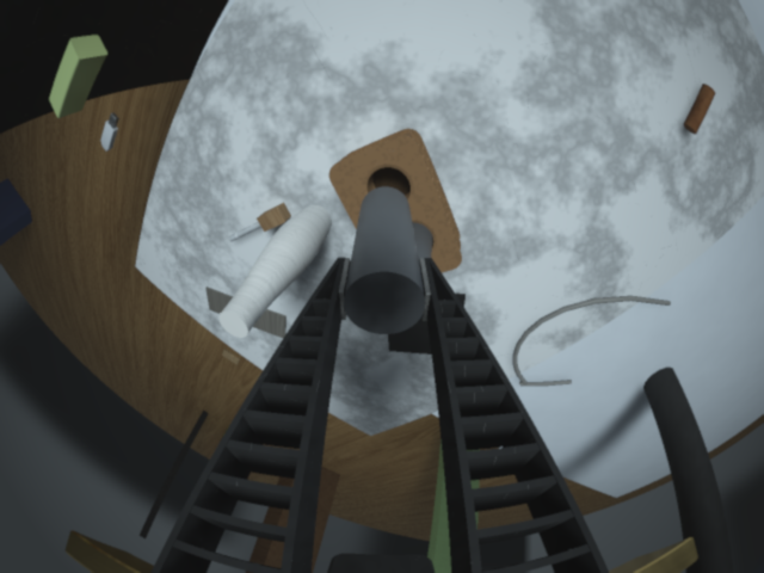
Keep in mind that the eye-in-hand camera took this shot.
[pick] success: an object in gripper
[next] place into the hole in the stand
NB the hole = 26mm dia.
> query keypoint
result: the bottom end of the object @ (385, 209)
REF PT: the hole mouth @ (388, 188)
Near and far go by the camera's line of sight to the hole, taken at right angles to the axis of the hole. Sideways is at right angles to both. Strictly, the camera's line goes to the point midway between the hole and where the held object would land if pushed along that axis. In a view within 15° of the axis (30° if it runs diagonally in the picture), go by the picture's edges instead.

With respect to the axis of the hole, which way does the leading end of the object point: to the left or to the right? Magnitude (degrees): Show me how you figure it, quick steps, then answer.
Leading end at (385, 209)
50 mm back along its center line: (384, 262)
If it were straight, that would be at (362, 260)
The difference has a component of 20.9 px to the right
At about 2.73 px/mm, that's 20.9 / 2.73 = 7.7 mm
Its rear end leans asin(7.7 / 50) = 9° that way, so its leading end points to the left
Answer: 9 degrees left
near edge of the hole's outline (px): (397, 169)
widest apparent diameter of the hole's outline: 44 px
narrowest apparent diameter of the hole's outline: 41 px
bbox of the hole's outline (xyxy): [366, 167, 410, 209]
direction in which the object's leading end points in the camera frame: [0.01, -0.60, 0.80]
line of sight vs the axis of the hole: 20 degrees
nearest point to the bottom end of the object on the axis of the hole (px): (379, 205)
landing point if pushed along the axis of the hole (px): (393, 192)
